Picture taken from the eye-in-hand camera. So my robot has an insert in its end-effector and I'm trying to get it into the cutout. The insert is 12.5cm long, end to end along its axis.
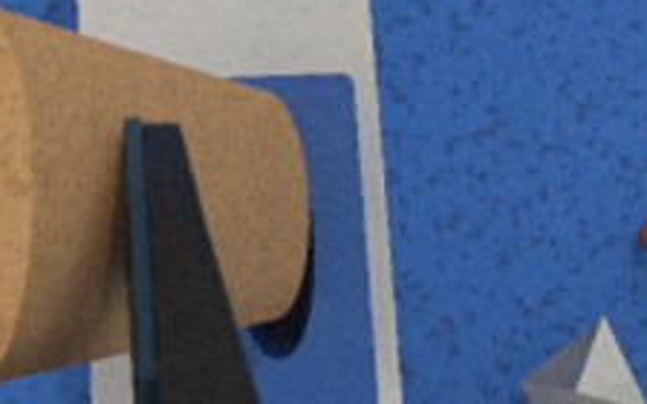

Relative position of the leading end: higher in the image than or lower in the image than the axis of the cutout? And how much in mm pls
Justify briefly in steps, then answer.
Leading end at [268, 203], cutout at [271, 242]
Gap along the axis ≈ 3.5 mm
Pushed straight in, it lands at [268, 204]
Its miss has a component of 37.8 px toward the top of the picture
Scale that way ≈ 8.1 px/mm
Offset = 37.8 / 8.1 = 4.7 mm
Answer: higher, 4.7 mm
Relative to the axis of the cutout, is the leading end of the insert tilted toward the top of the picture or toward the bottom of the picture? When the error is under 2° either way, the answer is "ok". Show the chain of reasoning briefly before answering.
Leading end at [268, 203]
50 mm back along its center line: [183, 199]
If it were straight, that would be at [263, 191]
The difference has a component of 7.5 px toward the bottom of the picture
At about 9.79 px/mm, that's 7.5 / 9.79 = 0.8 mm
Its rear end leans asin(0.8 / 50) = 1° that way, so its leading end points toward the top of the picture
Answer: ok
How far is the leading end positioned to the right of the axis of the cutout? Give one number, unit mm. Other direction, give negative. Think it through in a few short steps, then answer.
Leading end at [268, 203], cutout at [271, 242]
Gap along the axis ≈ 3.5 mm
Pushed straight in, it lands at [268, 204]
Its miss has a component of 2.2 px left
Scale that way ≈ 7.75 px/mm
Offset = 2.2 / 7.75 = 0.3 mm
Answer: -0.3
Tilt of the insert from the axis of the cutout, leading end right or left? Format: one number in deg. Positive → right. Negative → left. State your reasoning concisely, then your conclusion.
Leading end at [268, 203]
50 mm back along its center line: [183, 199]
If it were straight, that would be at [263, 191]
The difference has a component of 80.6 px left
At about 9.4 px/mm, that's 80.6 / 9.4 = 8.6 mm
Its rear end leans asin(8.6 / 50) = 10° that way, so its leading end points right
Answer: 10
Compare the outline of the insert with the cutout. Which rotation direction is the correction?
Counterclockwise
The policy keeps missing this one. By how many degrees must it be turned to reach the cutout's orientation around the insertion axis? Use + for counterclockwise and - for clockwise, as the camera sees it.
2°
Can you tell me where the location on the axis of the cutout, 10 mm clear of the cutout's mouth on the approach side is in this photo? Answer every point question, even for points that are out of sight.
[271, 241]
